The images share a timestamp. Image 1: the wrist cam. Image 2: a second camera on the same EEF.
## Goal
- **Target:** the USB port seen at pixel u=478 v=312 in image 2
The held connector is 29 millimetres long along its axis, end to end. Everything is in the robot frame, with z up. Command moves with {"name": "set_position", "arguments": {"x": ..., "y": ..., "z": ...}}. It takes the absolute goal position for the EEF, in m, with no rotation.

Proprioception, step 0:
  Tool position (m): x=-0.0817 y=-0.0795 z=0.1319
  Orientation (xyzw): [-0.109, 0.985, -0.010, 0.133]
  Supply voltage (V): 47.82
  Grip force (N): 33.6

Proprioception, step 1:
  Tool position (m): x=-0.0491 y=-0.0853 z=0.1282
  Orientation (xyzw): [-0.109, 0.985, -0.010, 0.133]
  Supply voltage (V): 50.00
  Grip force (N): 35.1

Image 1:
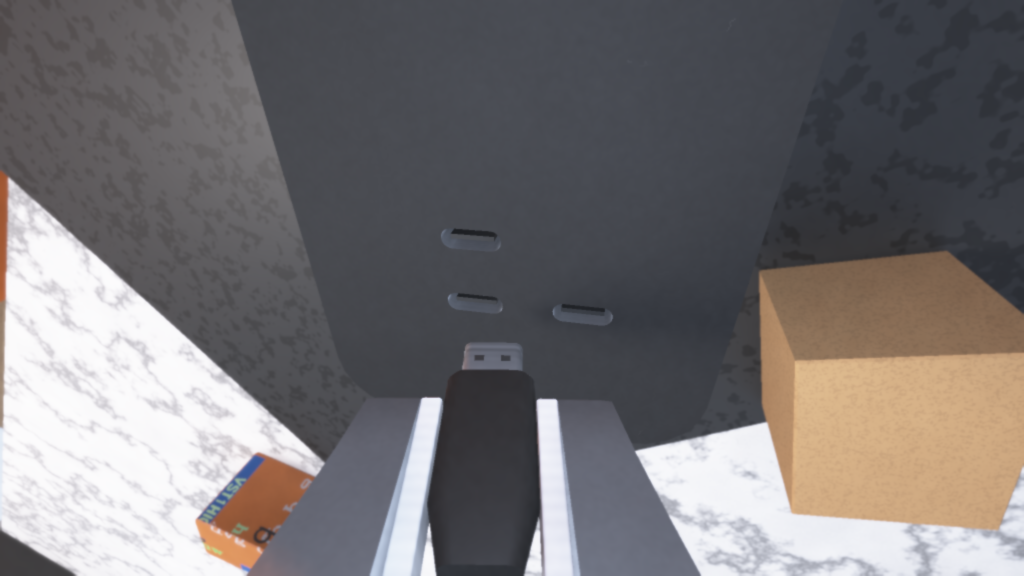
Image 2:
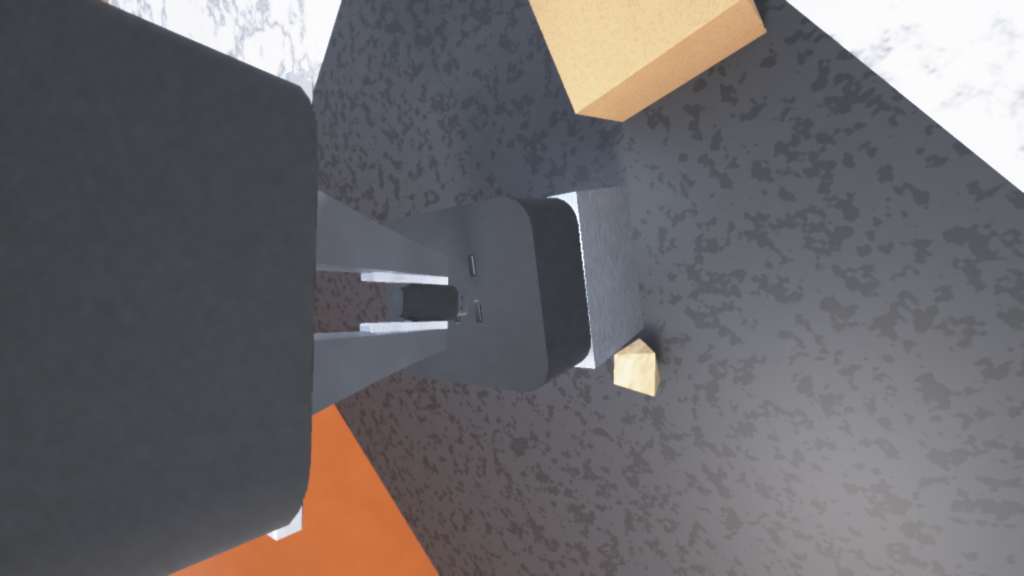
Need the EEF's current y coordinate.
-0.0853 m
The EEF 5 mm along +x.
{"name": "set_position", "arguments": {"x": -0.0441, "y": -0.0853, "z": 0.1282}}
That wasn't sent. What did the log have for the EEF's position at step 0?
x=-0.0817 y=-0.0795 z=0.1319
